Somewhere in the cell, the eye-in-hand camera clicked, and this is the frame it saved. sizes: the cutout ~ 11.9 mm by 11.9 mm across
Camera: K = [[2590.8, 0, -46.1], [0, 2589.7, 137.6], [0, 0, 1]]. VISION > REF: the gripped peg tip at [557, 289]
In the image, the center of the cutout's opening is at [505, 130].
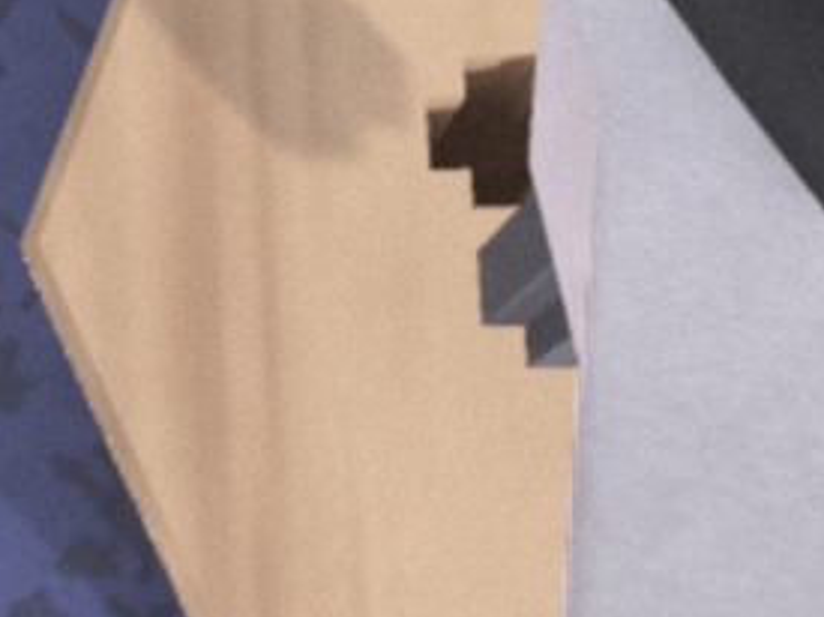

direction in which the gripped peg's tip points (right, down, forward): [0.02, 0.23, 0.97]
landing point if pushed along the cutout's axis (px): [538, 305]
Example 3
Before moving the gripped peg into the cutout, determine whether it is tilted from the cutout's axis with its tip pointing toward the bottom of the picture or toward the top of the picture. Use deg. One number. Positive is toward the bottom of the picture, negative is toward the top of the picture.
3
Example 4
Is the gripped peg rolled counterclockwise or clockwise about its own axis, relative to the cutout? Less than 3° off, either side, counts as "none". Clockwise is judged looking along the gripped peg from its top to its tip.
none
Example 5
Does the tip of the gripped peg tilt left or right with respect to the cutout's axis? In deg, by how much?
4° left
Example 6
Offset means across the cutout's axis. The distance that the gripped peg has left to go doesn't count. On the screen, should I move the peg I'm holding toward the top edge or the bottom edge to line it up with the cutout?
top
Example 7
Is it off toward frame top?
No
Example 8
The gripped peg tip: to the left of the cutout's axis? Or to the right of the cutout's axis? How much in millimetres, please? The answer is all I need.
2.0 mm right
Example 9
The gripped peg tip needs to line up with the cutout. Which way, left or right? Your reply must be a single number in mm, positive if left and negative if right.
2.0
